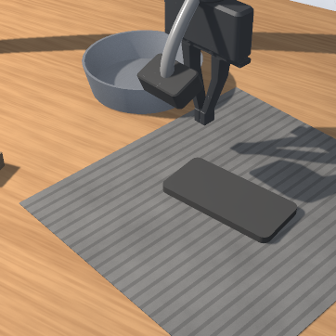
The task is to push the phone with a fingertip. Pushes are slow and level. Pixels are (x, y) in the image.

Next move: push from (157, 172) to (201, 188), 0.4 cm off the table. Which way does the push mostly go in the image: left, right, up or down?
right

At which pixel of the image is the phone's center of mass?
(228, 197)

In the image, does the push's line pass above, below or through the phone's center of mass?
Through it

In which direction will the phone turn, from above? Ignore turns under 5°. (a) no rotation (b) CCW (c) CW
a
